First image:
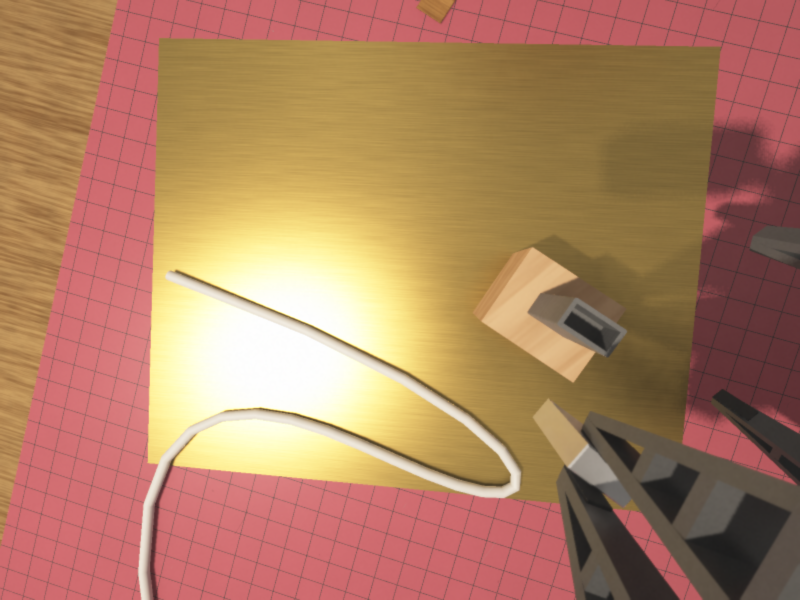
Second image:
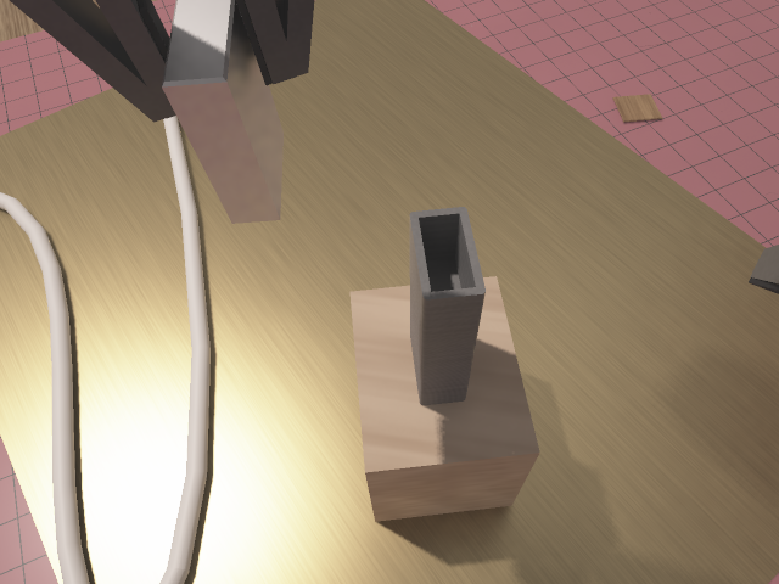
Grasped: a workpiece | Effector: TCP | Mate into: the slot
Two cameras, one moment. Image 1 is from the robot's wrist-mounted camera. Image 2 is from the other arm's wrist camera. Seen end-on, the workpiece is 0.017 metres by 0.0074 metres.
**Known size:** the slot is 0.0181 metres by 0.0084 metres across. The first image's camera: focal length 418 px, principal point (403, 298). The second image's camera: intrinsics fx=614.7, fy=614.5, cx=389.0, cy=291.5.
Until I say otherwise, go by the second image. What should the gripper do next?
Tilt the workpiece's tail end 2° right and 6° to the far side, pivoting on its tip. Twist it 4° counterclockwise, as seen from its tail end. Shift the workpiece 31.0 mm right. Then guide it straight in.
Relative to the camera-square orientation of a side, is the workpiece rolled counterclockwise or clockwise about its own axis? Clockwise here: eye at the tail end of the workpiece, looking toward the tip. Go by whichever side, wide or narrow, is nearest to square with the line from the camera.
Clockwise
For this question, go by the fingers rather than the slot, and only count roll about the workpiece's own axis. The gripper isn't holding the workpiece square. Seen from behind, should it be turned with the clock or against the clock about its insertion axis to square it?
It should be turned against the clock.
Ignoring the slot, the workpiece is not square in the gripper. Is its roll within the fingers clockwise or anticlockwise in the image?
Clockwise
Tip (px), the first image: (562, 423)
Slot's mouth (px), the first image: (591, 327)
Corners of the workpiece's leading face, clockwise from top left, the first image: (547, 397), (592, 430), (576, 449), (532, 416)
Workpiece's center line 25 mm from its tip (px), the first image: (600, 469)
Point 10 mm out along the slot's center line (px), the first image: (603, 331)
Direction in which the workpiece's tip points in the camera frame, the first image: [0.01, -0.14, 0.99]
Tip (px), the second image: (259, 178)
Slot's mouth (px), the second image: (446, 250)
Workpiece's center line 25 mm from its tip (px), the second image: (209, 51)
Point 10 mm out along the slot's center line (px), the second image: (448, 217)
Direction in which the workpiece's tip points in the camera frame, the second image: [0.06, 0.45, 0.89]
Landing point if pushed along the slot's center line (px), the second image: (286, 268)
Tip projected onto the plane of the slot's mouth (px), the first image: (541, 399)
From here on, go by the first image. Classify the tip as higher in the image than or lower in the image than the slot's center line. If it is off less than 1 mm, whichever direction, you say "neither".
Lower
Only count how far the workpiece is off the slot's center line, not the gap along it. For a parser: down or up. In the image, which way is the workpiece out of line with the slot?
down
